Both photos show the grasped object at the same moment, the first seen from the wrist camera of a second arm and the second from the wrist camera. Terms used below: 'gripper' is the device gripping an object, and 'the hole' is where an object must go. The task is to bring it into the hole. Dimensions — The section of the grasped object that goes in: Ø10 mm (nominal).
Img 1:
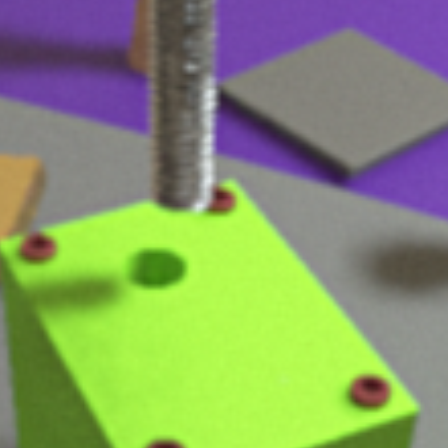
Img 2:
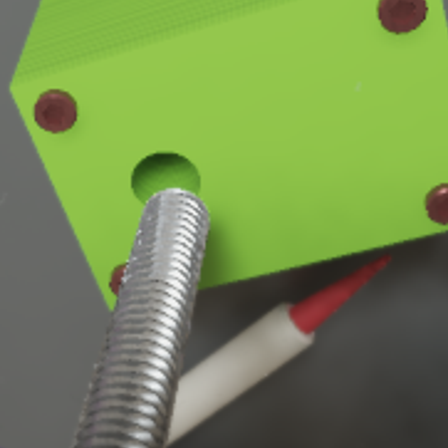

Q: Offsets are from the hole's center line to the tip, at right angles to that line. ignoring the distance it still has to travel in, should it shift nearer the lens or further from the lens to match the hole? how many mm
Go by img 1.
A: further from the lens, 1.7 mm
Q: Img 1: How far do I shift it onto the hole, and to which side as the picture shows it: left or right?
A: 4.0 mm to the left
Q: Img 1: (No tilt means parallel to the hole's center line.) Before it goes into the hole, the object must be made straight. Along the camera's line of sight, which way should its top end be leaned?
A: Toward the camera
